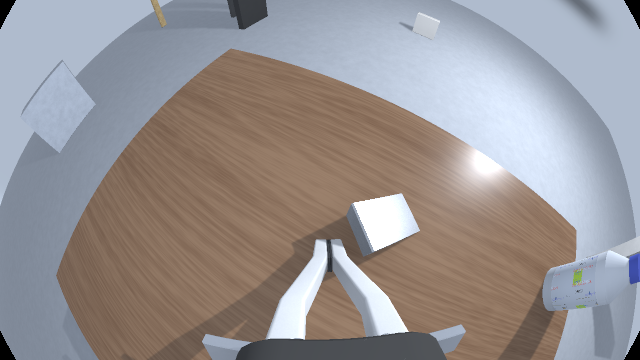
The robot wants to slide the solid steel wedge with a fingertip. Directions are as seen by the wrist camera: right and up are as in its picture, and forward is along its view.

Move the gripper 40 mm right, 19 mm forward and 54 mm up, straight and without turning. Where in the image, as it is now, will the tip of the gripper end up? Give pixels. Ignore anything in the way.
(370, 182)

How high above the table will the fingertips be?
14 mm

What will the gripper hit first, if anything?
The solid steel wedge

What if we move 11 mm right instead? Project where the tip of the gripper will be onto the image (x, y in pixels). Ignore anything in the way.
(341, 246)

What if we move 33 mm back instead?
(329, 259)

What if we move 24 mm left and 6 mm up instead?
(299, 239)
